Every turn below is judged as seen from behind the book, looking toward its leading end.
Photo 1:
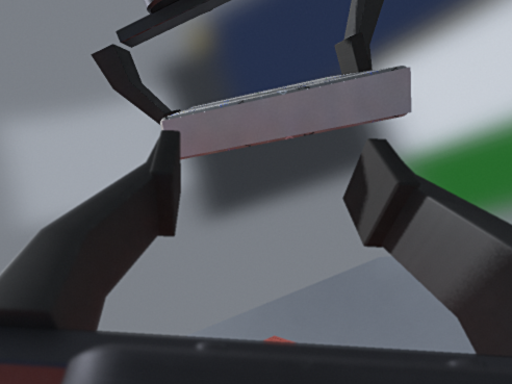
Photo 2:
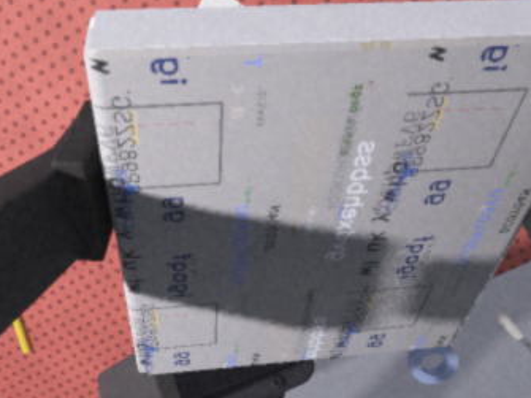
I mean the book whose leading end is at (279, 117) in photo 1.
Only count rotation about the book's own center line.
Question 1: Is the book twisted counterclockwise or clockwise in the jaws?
Counterclockwise
